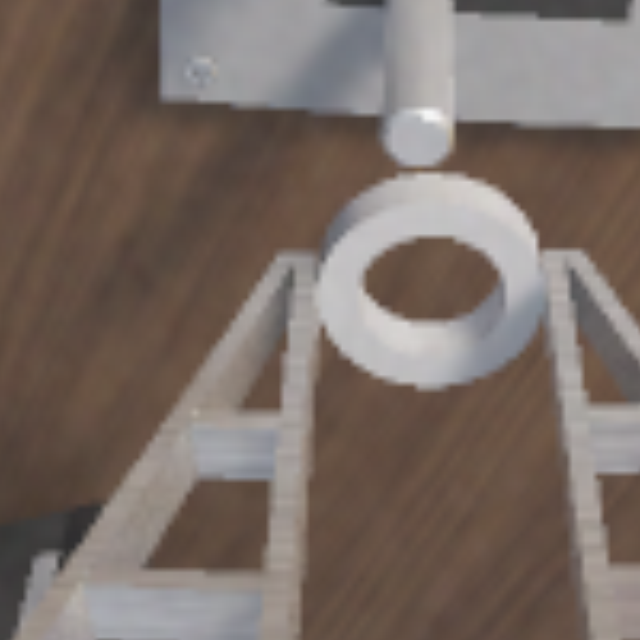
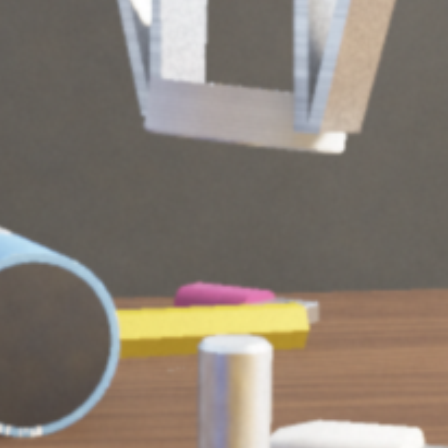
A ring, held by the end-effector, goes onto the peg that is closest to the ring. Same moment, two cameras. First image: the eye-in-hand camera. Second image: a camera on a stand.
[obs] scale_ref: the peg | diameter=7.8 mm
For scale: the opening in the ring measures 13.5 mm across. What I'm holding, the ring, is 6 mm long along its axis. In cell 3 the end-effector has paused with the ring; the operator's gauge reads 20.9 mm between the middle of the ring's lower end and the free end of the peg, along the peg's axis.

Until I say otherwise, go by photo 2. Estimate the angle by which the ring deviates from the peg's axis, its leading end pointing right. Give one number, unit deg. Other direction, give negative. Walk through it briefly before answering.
Leading end at (243, 141)
10 mm back along its center line: (254, 44)
If it were straight, that would be at (244, 43)
The difference has a component of 9.5 px right
At about 9.75 px/mm, that's 9.5 / 9.75 = 1.0 mm
Its back end leans asin(1.0 / 10) = 6° that way, so its leading end points left
Answer: -6
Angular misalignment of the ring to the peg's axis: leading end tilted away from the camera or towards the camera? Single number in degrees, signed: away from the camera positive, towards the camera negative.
-3
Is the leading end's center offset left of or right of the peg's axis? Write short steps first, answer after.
Leading end at (243, 141), peg at (234, 340)
Gap along the axis ≈ 20.9 mm
Pushed straight on, it lands at (240, 341)
Its miss has a component of 5.8 px right
Scale that way ≈ 9.54 px/mm
Offset = 5.8 / 9.54 = 0.6 mm
Answer: Right
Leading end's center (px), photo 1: (429, 265)
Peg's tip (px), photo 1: (418, 142)
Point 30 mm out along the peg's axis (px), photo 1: (419, 327)
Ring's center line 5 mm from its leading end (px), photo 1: (431, 294)
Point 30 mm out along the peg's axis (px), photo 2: (238, 52)
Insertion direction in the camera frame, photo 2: [-0.02, 0.99, 0.15]
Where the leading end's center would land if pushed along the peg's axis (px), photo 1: (427, 142)
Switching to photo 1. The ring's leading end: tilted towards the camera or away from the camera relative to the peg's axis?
Away
